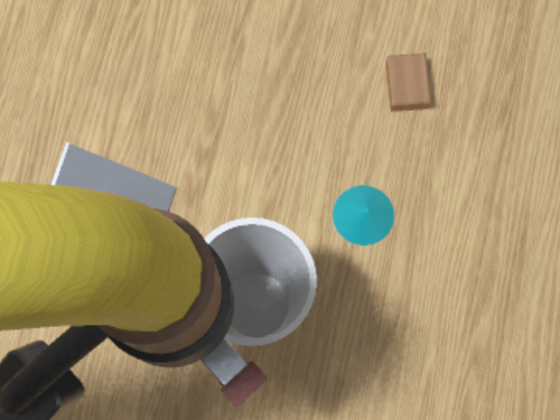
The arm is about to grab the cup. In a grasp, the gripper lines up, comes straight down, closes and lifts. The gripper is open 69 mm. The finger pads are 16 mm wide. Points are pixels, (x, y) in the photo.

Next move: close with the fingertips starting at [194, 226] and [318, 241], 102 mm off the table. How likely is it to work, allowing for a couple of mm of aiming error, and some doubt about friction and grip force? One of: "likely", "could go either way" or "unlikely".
could go either way
